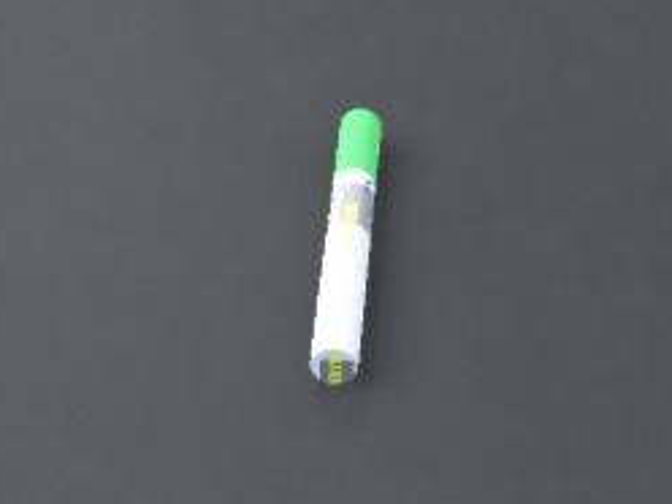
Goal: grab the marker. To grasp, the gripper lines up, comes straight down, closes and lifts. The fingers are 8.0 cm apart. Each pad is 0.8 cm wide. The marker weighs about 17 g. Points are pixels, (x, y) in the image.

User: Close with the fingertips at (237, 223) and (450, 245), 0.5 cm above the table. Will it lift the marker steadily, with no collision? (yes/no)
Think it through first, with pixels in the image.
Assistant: Way in: clear.
The fingers overlap it by 1.1 cm from their tips.
Width at the pads: 1.6 cm
Once gripped, the pads press on it head-on.
Weight: about 17 g
Center of mass: (348, 234), 0.3 cm horizontally from the middle of where it's gripped
The pads can hold that.
Answer: yes
